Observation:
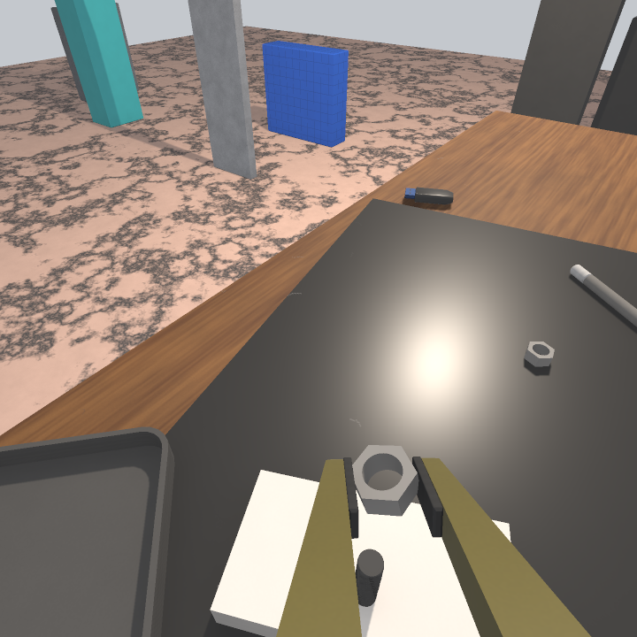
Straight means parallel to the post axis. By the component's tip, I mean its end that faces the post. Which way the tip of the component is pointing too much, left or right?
It points too much to the right.
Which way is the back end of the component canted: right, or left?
It's canted left.
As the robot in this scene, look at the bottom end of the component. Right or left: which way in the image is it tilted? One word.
right
